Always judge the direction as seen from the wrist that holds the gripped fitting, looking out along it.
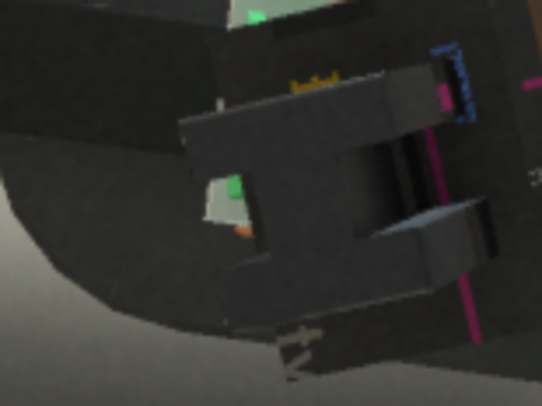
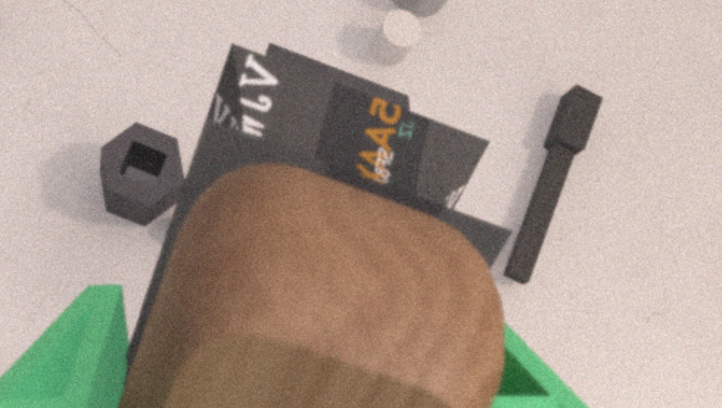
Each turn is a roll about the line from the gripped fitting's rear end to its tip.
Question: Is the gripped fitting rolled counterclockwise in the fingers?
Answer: No
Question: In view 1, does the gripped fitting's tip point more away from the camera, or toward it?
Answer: Toward
